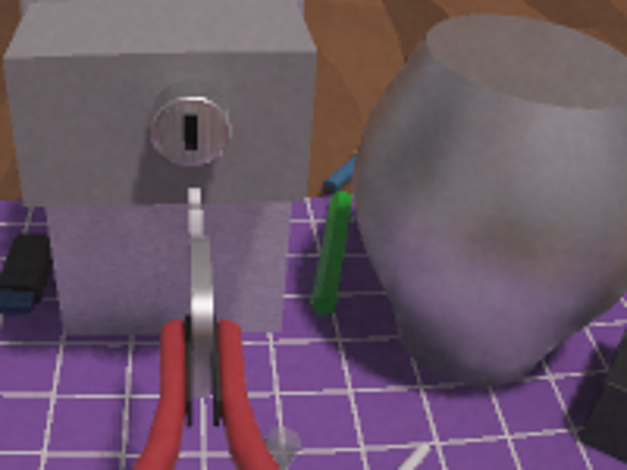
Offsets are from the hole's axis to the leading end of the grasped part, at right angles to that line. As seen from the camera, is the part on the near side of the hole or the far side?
far
